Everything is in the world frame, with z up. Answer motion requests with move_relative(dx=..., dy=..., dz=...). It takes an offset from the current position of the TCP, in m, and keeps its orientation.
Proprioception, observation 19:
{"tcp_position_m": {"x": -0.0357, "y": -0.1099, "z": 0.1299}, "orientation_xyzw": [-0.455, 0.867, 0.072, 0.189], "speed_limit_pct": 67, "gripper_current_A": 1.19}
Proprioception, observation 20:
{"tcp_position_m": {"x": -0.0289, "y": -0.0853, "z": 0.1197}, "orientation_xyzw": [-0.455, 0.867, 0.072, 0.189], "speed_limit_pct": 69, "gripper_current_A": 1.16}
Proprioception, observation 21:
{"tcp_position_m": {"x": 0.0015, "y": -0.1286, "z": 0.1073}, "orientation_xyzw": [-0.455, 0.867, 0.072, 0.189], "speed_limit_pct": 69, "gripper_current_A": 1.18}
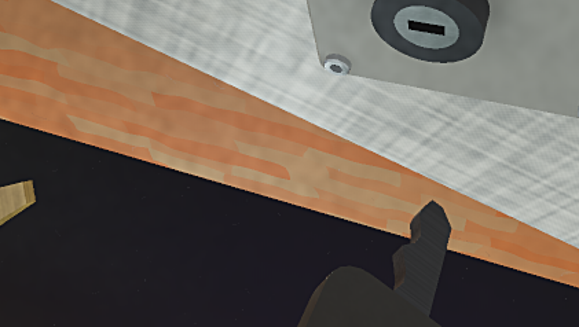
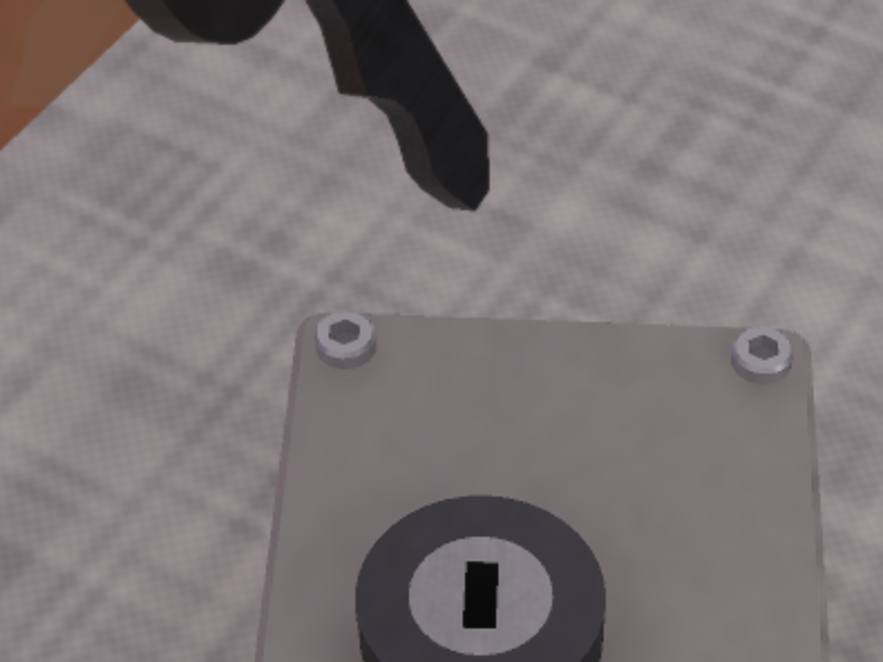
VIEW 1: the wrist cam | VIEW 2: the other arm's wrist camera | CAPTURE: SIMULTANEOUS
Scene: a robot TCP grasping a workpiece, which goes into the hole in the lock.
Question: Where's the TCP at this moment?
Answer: {"x": 0.0015, "y": -0.1286, "z": 0.1073}
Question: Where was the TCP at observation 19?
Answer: {"x": -0.0357, "y": -0.1099, "z": 0.1299}
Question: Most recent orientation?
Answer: [-0.455, 0.867, 0.072, 0.189]
